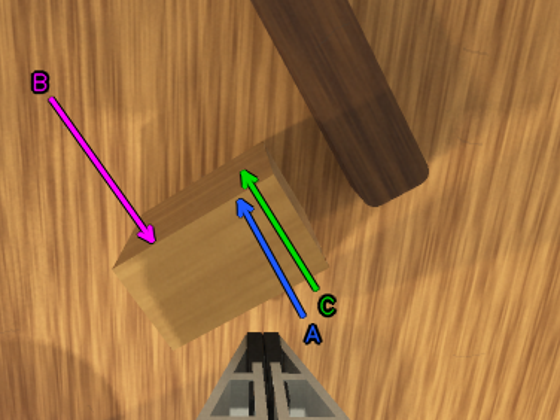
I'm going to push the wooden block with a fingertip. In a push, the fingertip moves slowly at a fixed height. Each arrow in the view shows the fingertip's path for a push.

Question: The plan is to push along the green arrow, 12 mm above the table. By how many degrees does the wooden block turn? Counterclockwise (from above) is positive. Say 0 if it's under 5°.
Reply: 59

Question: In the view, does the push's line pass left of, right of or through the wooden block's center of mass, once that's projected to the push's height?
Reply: Right of it

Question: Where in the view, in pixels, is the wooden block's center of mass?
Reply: (221, 236)

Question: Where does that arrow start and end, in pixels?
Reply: From (315, 288) to (243, 172)
